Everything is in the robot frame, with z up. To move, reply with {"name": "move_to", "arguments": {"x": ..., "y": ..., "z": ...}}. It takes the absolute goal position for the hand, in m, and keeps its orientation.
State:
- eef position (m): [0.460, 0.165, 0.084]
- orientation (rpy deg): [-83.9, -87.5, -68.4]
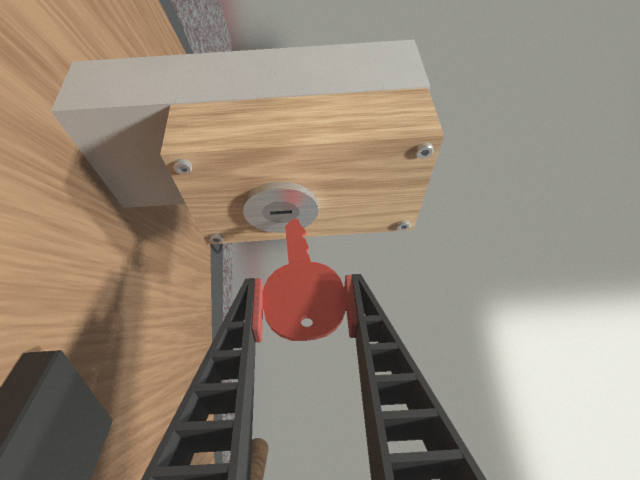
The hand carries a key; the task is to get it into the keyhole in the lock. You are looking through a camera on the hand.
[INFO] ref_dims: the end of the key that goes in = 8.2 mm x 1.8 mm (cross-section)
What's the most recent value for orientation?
[-83.9, -87.5, -68.4]
